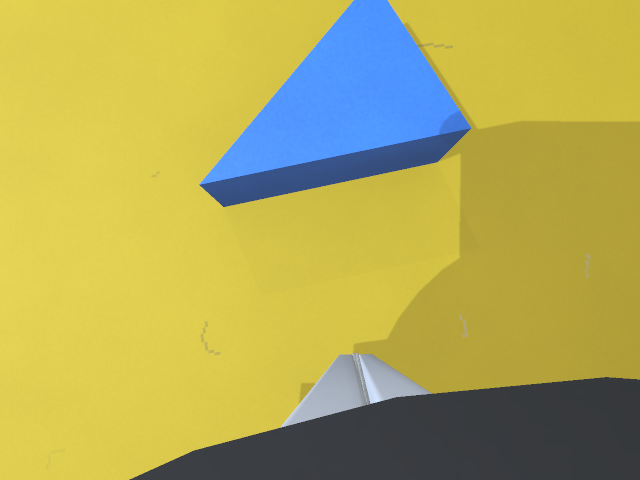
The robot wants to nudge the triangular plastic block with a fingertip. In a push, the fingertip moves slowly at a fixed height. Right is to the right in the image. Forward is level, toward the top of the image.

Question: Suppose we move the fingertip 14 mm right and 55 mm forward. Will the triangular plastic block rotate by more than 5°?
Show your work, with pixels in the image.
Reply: The push goes from (355, 364) to (411, 136).
In the image, it goes mostly up.
The center of mass is at (344, 118). Projected to the push's height, it's at (342, 126).
The push's line passes right of the center of mass.
Pushing up, right of the center of mass, turns it counterclockwise.
Answer: Yes.
